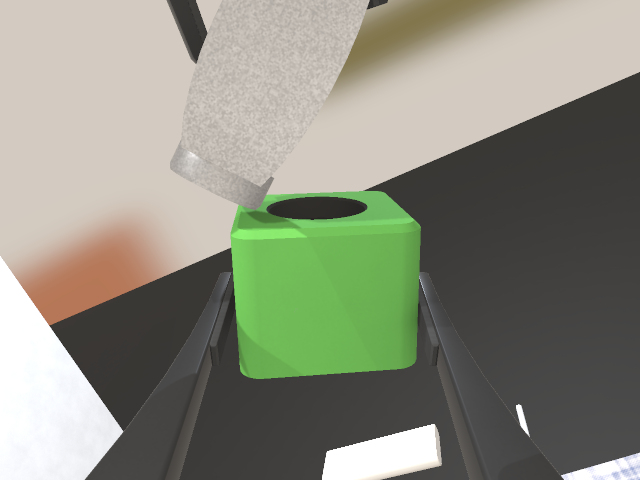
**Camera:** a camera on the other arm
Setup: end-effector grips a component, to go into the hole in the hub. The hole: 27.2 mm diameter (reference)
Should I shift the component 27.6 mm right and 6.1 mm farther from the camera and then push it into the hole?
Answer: No. Swing the component's rear end 29.0° left and 8.1° closer to the camera, pivoting on its leading end. Then make that move, and guide it straight in.

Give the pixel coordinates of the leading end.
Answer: (214, 188)

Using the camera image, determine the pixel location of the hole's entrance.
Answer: (317, 207)

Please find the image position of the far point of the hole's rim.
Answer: (312, 197)

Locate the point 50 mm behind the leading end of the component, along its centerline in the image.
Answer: (299, 13)

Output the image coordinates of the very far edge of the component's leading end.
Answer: (215, 185)

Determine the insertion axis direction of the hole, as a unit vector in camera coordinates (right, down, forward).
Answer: [0.02, 0.96, 0.27]

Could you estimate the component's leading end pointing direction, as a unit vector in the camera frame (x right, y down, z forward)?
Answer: [-0.45, 0.89, 0.06]

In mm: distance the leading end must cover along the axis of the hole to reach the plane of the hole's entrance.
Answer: 7.5 mm

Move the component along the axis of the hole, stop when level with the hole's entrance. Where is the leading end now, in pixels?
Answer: (216, 216)

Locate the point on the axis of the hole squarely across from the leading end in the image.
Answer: (316, 180)

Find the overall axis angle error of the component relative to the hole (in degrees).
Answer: 30.0°
